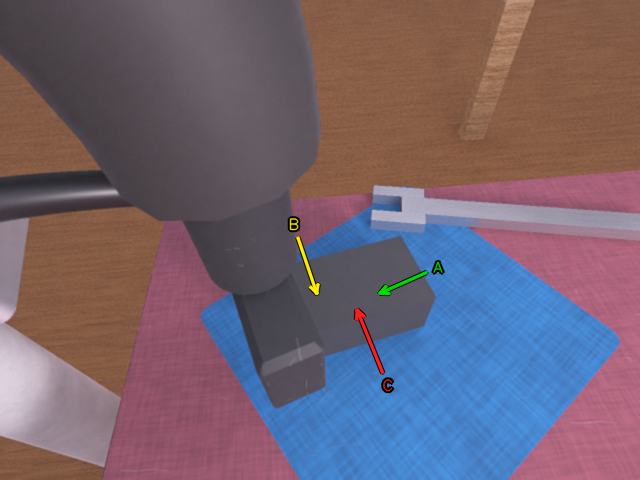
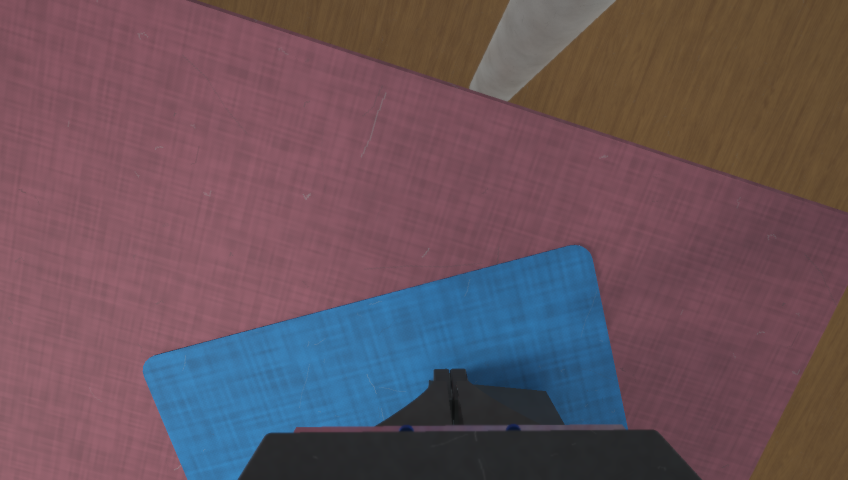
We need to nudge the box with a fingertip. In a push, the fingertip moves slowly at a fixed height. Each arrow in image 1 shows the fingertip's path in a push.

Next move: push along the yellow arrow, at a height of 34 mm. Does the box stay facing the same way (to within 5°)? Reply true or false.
false
